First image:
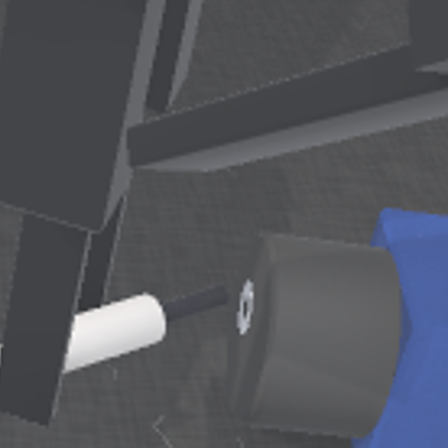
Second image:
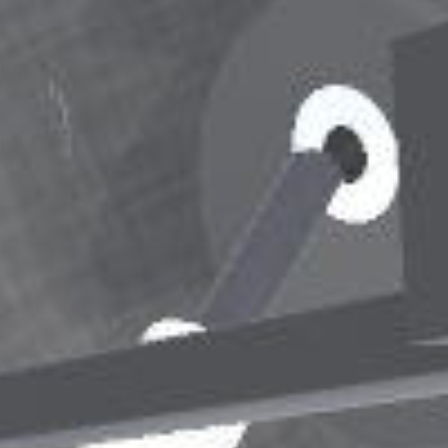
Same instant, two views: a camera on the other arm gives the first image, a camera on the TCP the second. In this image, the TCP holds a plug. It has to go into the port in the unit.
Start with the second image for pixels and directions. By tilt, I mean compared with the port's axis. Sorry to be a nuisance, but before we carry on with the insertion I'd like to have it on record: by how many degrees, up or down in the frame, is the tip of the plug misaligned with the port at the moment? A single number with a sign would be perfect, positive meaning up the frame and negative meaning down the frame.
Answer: +35°
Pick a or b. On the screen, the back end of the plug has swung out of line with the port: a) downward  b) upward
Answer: a
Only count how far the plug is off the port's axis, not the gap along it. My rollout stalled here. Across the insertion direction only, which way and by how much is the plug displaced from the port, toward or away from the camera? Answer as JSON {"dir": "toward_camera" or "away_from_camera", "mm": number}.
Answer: {"dir": "toward_camera", "mm": 2}
